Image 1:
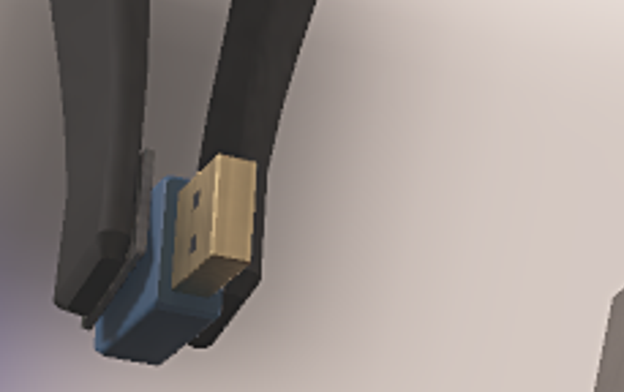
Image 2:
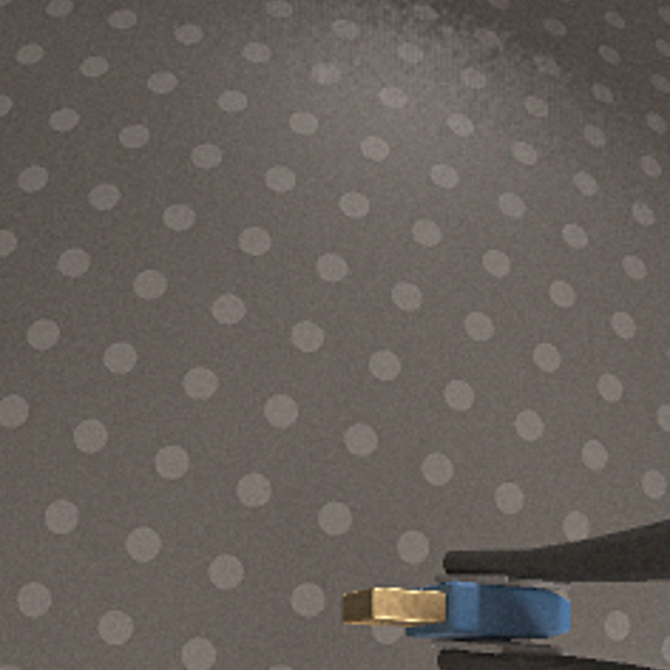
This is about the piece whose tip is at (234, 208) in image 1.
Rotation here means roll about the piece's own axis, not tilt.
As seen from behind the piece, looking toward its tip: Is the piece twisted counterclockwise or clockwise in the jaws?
clockwise

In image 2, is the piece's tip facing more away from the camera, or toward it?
toward

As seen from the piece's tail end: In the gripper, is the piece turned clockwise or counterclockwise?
clockwise
